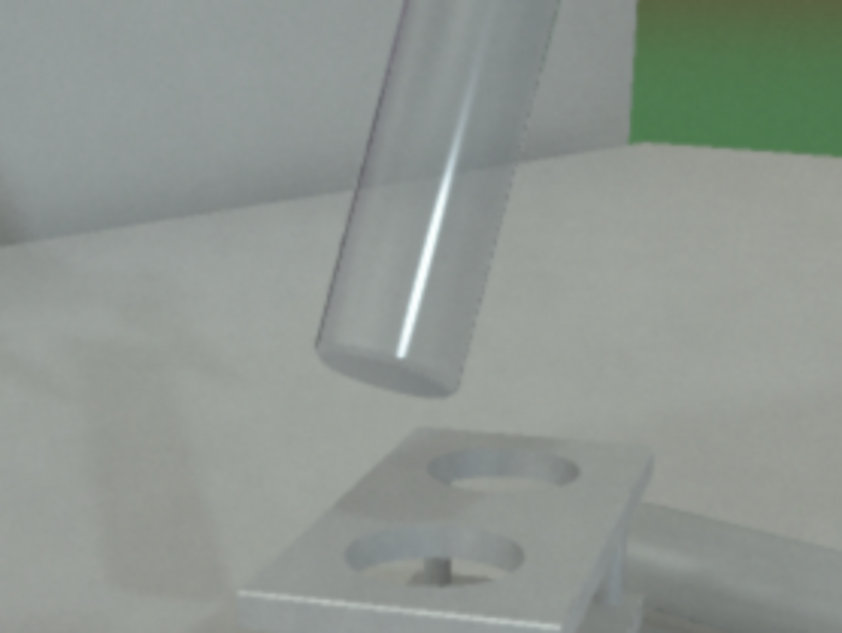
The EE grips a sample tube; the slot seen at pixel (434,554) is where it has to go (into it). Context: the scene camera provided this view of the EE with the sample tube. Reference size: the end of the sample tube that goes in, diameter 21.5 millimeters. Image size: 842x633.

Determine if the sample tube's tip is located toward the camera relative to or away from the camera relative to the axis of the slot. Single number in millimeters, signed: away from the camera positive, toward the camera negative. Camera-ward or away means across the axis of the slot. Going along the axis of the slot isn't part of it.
17.0

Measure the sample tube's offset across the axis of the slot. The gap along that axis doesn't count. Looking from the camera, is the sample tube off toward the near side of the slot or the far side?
Far side

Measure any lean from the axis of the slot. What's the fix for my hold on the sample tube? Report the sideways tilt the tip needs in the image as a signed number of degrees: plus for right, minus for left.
15°

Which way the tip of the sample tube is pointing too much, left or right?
It points too much to the left.

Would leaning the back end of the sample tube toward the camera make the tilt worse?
No

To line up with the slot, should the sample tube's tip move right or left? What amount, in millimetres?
right, 6.9 mm

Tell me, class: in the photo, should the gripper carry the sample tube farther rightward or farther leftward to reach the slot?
It should carry it farther rightward.

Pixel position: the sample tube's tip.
(384, 376)

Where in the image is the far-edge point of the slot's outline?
(433, 525)

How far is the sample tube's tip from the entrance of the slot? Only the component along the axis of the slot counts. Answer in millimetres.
20.6 mm

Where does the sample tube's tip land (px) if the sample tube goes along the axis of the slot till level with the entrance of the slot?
(386, 515)
